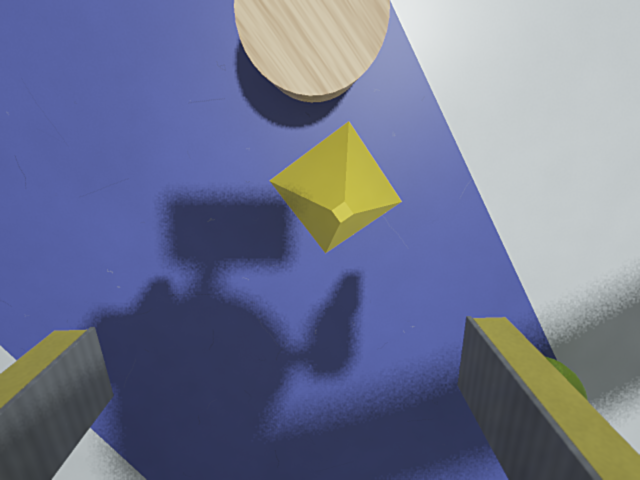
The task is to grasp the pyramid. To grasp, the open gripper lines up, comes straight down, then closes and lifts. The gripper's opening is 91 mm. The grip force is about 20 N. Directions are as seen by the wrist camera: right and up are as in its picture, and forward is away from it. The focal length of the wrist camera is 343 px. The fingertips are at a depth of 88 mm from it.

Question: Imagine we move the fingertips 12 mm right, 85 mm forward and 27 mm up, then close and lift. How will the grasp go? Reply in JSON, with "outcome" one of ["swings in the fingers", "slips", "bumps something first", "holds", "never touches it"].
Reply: {"outcome": "slips"}

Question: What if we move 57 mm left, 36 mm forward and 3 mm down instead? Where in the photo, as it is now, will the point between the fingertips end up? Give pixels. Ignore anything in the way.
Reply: (135, 331)

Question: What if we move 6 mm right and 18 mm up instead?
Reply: (308, 285)

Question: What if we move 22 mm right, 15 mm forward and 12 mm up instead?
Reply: (363, 298)

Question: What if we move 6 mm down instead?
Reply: (283, 379)
